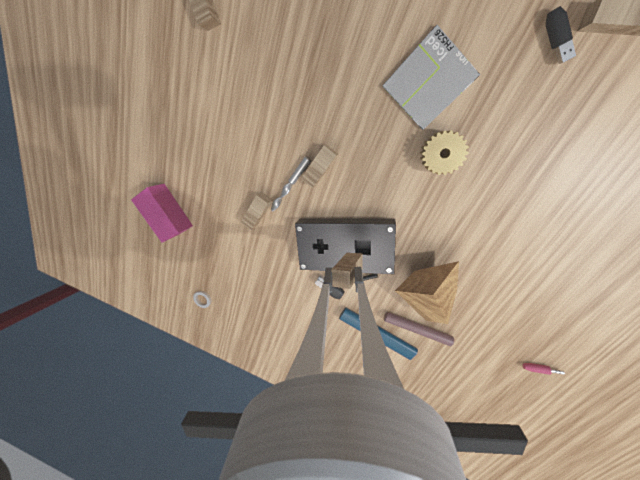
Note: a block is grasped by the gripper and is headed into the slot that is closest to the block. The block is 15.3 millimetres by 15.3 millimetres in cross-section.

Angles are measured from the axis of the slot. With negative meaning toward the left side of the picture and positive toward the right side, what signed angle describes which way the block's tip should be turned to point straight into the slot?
-10.4°
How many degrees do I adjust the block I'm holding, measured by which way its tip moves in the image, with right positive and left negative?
-10.4°
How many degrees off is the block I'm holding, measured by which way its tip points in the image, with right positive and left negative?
10.4°
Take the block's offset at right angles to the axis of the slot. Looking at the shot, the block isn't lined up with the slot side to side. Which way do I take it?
Right
